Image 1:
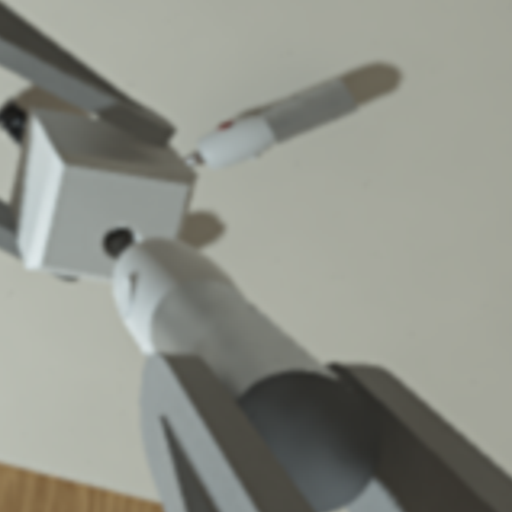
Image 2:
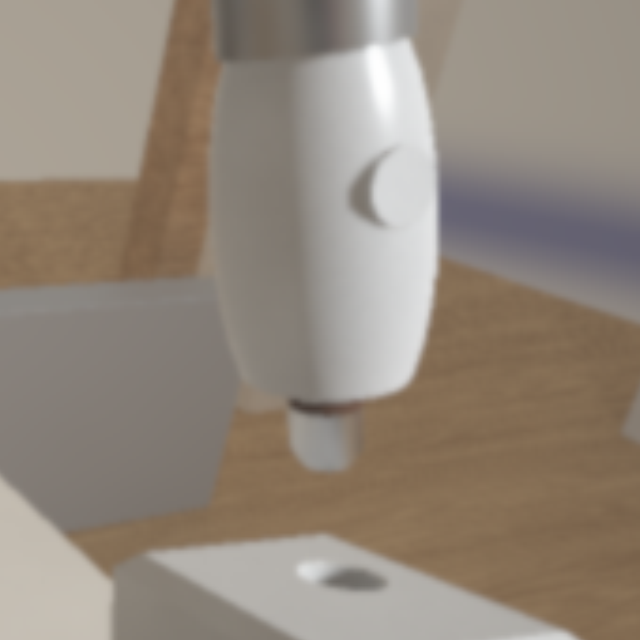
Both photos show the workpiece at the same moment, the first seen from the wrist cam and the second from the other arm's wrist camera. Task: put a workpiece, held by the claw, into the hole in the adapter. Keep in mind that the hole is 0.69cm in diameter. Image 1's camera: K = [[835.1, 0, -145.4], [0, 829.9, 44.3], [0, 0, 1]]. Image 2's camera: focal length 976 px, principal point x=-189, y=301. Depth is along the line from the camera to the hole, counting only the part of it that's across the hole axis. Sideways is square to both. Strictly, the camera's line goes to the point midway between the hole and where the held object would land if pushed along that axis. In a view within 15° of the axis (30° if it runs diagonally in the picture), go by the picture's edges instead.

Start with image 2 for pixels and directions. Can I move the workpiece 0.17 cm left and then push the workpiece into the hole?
No. That move goes the wrong way. Swing the workpiece's rear end 4° right and 13° to the far side, pivoting on its tip. Shift the workpiece 0.17 cm right. Then guide it straight in.
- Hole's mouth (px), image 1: x=121, y=243
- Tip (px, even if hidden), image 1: x=143, y=263
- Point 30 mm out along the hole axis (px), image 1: x=170, y=327
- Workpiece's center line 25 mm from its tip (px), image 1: x=180, y=305
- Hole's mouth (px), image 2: x=341, y=575
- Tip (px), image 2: x=326, y=461
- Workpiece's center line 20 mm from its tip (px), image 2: x=319, y=250
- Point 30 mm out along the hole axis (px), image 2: x=360, y=250
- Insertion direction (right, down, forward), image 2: [-0.01, 1.00, 0.09]
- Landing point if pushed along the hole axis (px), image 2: x=320, y=573
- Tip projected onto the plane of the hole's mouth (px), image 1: x=128, y=237
